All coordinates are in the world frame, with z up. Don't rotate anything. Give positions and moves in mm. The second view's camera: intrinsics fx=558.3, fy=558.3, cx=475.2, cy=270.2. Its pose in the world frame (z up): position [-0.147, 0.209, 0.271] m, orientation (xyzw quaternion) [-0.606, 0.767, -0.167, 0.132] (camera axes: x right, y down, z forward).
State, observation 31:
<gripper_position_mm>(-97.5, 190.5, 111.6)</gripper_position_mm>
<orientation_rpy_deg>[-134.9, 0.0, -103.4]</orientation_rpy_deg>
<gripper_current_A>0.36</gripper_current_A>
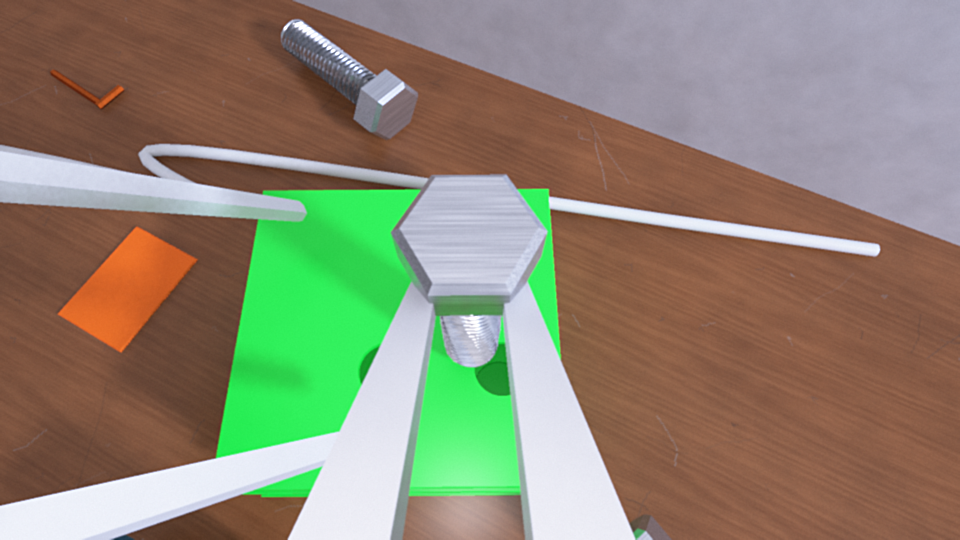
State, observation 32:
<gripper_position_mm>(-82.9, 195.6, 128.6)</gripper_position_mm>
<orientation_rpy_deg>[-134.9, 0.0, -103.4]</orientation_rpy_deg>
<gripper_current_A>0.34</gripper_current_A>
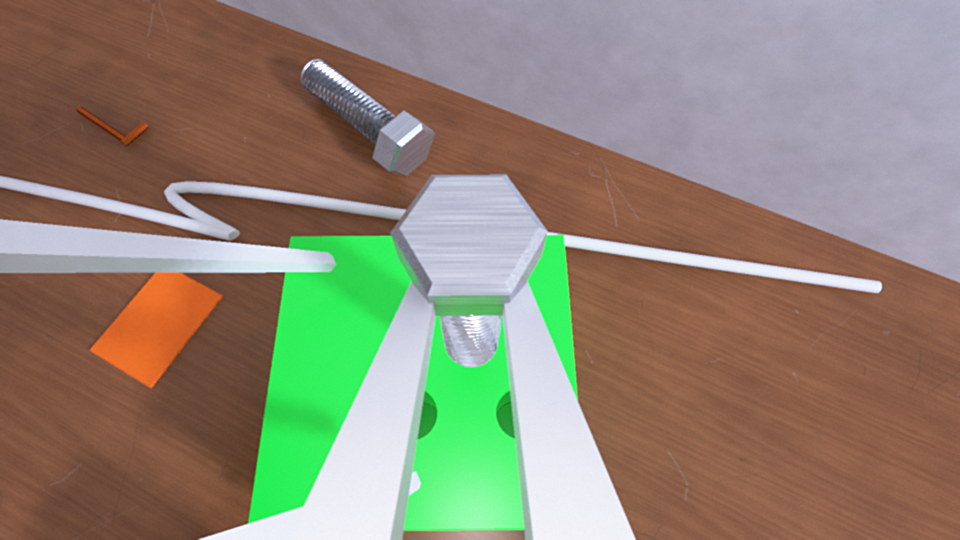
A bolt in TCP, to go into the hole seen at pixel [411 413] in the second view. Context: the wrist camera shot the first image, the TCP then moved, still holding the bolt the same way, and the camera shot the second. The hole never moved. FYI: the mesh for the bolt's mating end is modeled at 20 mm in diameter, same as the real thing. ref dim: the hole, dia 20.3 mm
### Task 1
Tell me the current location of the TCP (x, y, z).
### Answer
(-82.9, 195.6, 128.6)

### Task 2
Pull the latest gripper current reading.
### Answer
0.34 A
